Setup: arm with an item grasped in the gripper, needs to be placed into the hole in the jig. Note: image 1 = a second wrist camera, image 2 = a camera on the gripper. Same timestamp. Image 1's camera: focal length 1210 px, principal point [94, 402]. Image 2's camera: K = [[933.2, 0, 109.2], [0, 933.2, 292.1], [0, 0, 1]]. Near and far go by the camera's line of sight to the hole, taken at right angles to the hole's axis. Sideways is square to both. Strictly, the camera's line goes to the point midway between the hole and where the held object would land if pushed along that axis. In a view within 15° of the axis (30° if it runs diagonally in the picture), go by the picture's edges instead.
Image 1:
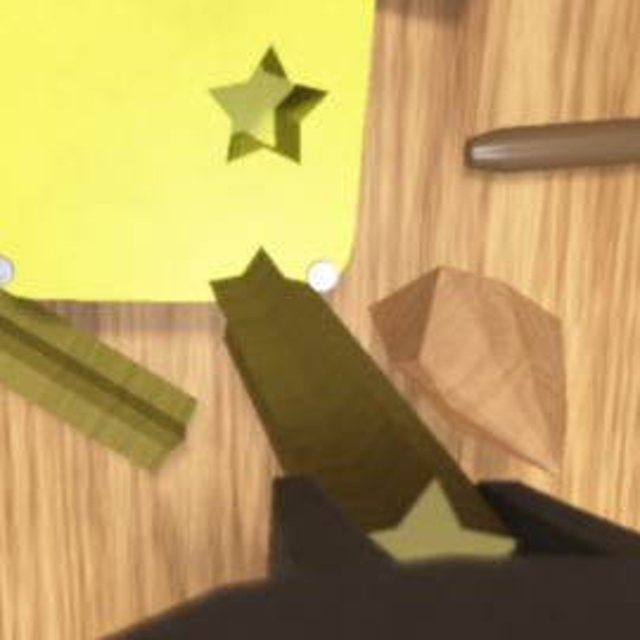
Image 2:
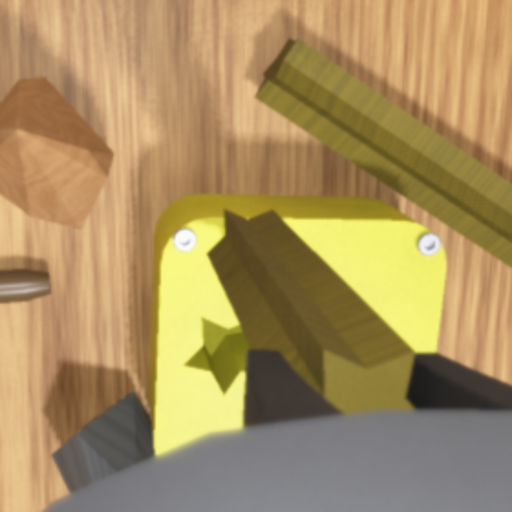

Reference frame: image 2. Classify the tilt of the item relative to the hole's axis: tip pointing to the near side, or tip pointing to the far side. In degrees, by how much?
Far side, 1°
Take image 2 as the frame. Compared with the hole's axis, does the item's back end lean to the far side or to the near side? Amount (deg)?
Near side, 1°
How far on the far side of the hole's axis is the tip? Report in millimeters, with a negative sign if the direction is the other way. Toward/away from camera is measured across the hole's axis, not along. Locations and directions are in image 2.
-27.3
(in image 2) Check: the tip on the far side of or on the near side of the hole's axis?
Near side
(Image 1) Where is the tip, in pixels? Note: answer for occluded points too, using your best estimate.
[257, 297]
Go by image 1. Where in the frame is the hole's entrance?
[266, 111]
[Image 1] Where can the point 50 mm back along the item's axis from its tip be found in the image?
[313, 389]
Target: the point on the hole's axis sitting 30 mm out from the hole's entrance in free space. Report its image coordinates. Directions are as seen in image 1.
[297, 128]
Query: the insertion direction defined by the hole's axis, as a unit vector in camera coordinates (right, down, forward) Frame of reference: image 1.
[-0.02, -0.32, 0.95]
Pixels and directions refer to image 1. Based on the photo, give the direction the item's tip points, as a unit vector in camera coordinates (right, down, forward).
[-0.03, -0.34, 0.94]
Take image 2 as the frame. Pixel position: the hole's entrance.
[226, 352]
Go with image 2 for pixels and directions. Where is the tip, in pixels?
[246, 241]
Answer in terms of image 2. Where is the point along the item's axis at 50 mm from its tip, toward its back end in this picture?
[285, 298]
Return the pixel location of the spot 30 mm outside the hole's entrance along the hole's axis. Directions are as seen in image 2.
[244, 398]
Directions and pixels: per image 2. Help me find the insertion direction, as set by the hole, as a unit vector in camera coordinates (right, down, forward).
[-0.01, -0.28, 0.96]
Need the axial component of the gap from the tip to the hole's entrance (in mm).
11.0 mm
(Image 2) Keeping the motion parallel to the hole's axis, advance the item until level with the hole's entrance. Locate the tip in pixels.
[239, 231]
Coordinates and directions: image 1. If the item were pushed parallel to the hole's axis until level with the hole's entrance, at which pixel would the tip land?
[248, 284]
